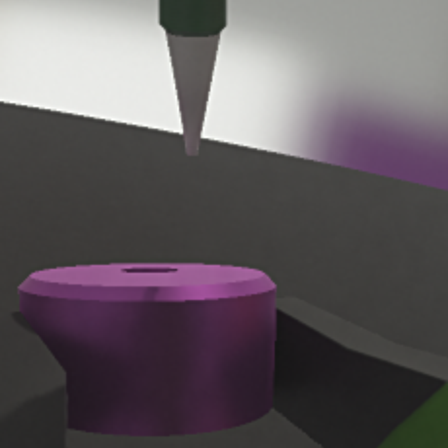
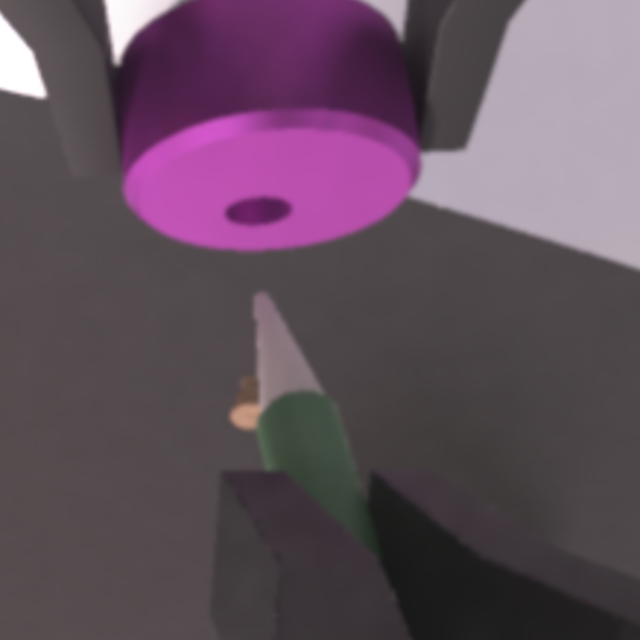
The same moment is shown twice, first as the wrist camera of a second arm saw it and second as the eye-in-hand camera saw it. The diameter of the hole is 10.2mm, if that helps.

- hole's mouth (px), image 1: (149, 270)
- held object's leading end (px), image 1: (191, 154)
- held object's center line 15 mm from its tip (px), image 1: (193, 60)
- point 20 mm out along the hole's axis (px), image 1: (147, 154)
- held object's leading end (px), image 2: (261, 296)
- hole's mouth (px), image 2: (258, 211)
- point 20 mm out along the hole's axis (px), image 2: (271, 340)
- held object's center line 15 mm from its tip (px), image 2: (286, 383)
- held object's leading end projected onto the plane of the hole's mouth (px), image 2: (248, 164)
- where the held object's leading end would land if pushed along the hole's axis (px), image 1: (193, 278)
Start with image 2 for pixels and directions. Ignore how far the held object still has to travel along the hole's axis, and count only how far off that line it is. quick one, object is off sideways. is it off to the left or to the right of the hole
to the left
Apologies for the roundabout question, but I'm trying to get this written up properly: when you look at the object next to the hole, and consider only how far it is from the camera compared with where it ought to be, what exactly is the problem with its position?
It's too close to the camera
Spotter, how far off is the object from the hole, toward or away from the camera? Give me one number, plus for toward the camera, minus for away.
+15.5 mm
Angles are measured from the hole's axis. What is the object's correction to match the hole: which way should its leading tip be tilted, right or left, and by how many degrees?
Right, 8 degrees
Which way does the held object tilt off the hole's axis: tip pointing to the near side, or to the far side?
far side
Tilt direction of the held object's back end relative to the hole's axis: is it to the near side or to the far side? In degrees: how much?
23° to the near side
